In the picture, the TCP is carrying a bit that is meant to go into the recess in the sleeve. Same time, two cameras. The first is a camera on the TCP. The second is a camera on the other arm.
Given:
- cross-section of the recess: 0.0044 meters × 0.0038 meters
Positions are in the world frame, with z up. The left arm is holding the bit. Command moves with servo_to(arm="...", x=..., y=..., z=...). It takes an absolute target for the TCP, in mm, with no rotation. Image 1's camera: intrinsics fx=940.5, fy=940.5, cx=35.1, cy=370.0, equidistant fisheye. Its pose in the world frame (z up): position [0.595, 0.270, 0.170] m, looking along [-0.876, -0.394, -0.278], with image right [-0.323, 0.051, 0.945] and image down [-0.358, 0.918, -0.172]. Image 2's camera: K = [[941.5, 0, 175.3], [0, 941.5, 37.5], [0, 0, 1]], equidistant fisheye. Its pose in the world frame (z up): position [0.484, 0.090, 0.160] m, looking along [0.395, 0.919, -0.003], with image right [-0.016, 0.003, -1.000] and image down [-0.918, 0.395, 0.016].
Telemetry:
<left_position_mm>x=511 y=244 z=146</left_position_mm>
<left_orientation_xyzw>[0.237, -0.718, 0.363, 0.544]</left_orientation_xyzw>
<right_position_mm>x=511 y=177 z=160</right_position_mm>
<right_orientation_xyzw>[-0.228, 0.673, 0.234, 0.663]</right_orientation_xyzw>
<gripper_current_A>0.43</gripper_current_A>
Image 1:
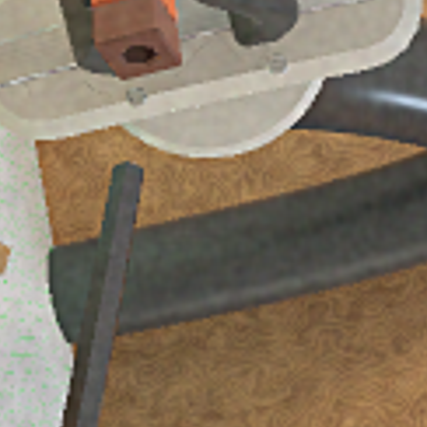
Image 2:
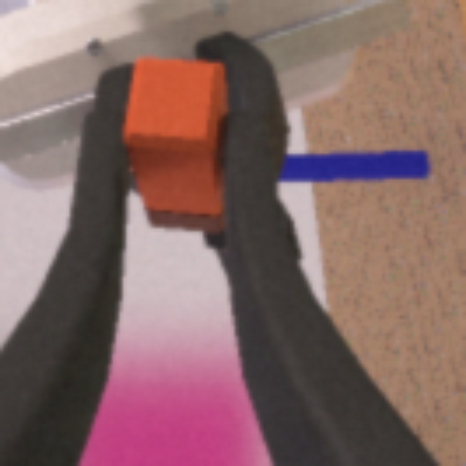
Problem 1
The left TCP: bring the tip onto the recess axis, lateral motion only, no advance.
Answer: servo_to(arm="left", x=511, y=244, z=148)
